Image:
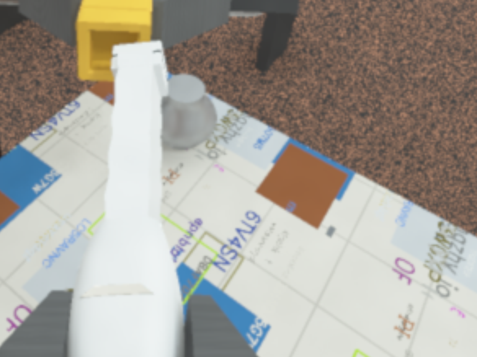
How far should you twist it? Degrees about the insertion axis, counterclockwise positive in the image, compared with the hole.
-12

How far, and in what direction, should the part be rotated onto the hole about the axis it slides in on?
12 degrees clockwise

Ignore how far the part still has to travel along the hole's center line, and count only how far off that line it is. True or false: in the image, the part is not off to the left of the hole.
True

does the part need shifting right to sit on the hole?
no

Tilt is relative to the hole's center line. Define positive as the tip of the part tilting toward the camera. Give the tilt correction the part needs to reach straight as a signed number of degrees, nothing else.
-12
